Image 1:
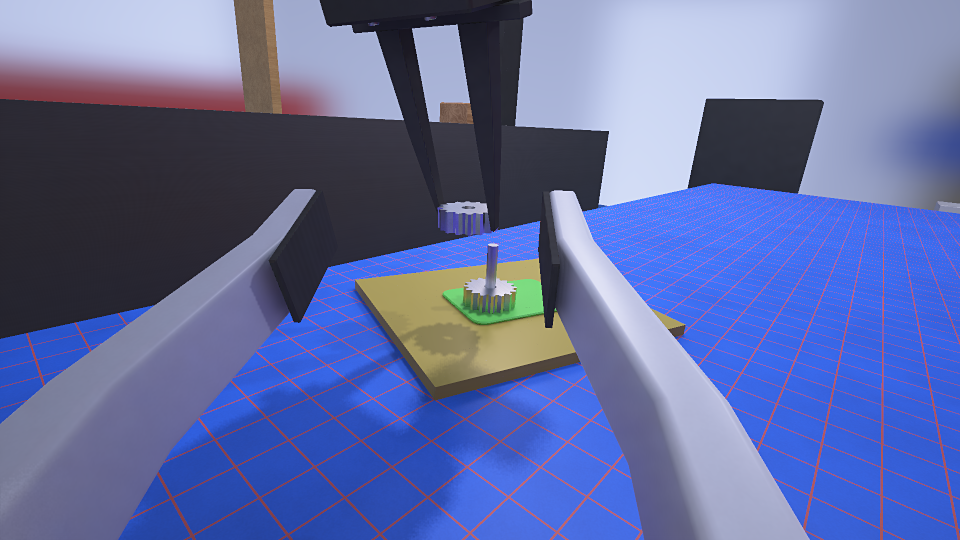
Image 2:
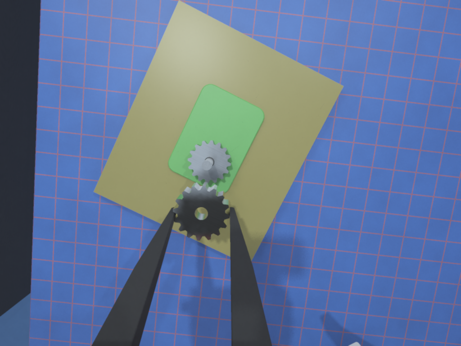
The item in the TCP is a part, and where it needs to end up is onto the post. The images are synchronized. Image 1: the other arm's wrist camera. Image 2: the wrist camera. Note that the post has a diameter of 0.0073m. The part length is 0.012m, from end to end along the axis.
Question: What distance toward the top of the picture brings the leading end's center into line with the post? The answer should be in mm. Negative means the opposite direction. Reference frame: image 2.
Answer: +27.9

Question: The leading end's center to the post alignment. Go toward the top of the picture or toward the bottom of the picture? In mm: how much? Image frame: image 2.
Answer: up, 27.9 mm

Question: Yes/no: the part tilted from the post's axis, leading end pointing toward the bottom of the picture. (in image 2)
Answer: no

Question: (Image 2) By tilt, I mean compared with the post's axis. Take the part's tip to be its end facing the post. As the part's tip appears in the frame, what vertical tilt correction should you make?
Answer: Tip tilted down
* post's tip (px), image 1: [493, 244]
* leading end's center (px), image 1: [468, 227]
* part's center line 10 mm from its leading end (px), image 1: [468, 211]
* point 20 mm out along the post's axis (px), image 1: [495, 215]
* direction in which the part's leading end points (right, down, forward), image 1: [-0.03, 0.94, 0.34]
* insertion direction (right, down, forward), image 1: [-0.06, 0.95, 0.32]
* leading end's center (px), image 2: [203, 207]
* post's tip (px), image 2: [206, 165]
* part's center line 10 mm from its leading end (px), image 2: [201, 212]
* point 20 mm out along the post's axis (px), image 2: [204, 168]
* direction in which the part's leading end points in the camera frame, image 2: [0.01, -0.15, 0.99]
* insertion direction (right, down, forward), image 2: [0.00, -0.11, 0.99]
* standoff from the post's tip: 16.1 mm
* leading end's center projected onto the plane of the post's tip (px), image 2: [205, 202]
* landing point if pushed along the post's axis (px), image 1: [466, 252]
